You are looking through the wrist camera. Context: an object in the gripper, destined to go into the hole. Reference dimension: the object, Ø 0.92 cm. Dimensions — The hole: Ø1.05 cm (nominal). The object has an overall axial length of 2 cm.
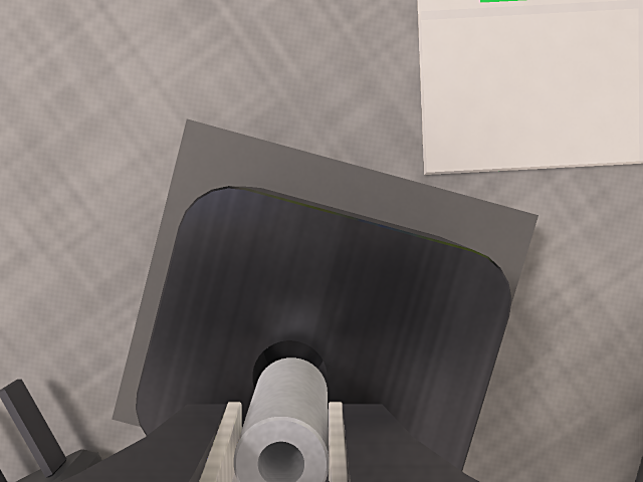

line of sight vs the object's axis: 19°
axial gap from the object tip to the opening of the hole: 7.2 mm
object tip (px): [291, 392]
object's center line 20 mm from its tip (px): [281, 463]
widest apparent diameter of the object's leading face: 71 px
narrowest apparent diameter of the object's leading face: 69 px
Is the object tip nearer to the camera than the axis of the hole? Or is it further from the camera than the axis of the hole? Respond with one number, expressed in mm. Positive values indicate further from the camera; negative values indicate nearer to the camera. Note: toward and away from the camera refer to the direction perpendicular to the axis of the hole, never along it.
-0.3
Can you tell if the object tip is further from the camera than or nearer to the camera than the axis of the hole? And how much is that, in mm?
nearer, 0.3 mm
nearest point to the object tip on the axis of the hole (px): [286, 394]
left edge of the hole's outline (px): [252, 371]
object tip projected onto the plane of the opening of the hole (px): [294, 375]
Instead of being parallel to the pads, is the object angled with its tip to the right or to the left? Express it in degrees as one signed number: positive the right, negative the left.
0
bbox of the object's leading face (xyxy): [256, 358, 326, 426]
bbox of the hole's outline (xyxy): [252, 340, 326, 413]
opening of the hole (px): [289, 377]
